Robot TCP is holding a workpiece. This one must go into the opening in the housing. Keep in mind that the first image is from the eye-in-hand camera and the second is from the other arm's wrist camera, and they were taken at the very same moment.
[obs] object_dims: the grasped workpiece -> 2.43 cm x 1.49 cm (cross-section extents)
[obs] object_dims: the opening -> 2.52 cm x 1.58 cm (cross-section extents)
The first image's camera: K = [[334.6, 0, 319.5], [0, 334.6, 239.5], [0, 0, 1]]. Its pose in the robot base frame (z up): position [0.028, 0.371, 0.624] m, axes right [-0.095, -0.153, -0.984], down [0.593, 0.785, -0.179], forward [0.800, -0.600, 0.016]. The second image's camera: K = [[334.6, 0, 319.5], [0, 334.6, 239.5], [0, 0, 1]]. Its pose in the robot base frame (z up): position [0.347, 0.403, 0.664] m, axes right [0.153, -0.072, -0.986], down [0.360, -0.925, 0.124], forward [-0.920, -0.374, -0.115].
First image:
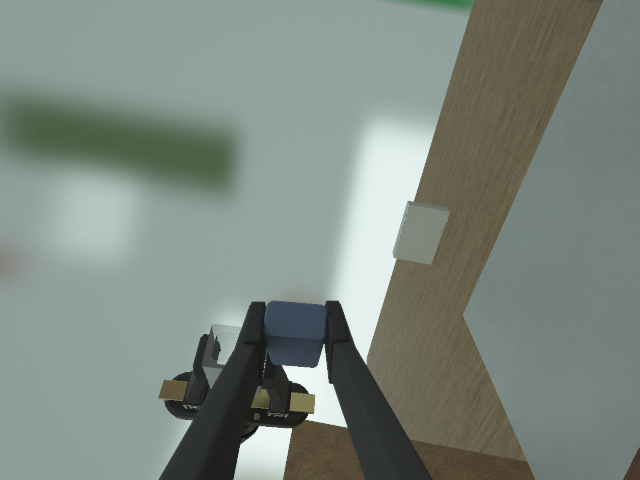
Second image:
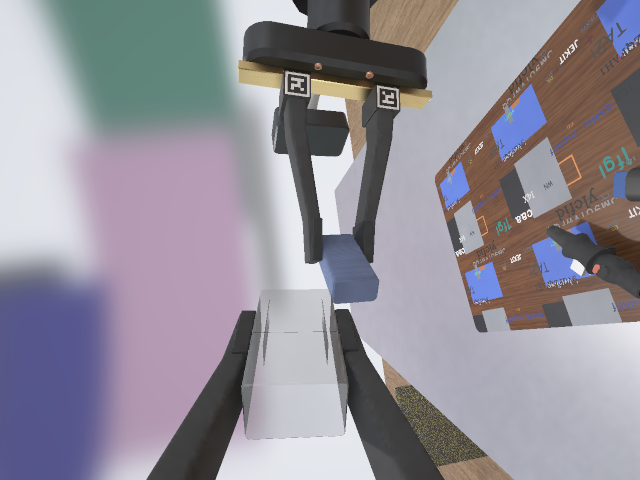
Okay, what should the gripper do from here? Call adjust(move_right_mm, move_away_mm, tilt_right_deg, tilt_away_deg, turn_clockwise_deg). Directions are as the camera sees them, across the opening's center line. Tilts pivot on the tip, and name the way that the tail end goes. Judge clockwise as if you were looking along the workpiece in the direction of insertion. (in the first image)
adjust(-30.7, 2.2, 6, 5, 0)
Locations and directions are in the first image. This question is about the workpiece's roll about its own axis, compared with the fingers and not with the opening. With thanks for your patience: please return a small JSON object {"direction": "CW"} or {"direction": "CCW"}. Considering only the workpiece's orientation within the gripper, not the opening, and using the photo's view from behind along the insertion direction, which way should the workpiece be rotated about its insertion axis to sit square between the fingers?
{"direction": "CCW"}
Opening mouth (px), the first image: (237, 347)
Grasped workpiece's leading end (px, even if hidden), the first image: (295, 351)
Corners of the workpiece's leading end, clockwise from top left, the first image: (275, 337), (318, 340), (316, 366), (272, 363)
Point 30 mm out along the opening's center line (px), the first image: (236, 327)
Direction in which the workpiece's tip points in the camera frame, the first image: [-0.06, 0.52, 0.85]
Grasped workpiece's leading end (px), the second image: (356, 291)
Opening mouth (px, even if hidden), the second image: (295, 311)
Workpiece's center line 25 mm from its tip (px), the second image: (344, 266)
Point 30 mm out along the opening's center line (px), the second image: (295, 280)
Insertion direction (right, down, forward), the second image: [0.07, 0.37, -0.93]
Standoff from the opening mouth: 13 mm
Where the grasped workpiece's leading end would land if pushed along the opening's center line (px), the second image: (360, 305)
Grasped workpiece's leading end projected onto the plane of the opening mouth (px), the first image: (292, 358)
